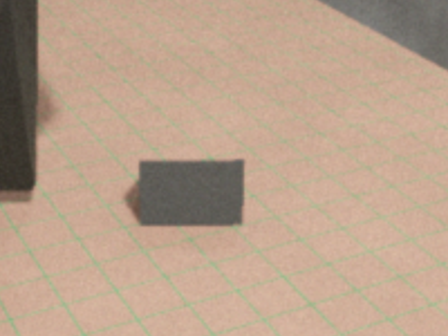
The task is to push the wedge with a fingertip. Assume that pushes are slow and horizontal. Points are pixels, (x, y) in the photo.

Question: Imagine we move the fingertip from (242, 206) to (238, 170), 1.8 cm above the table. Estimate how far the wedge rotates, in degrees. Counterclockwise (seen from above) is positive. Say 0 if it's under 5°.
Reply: 20
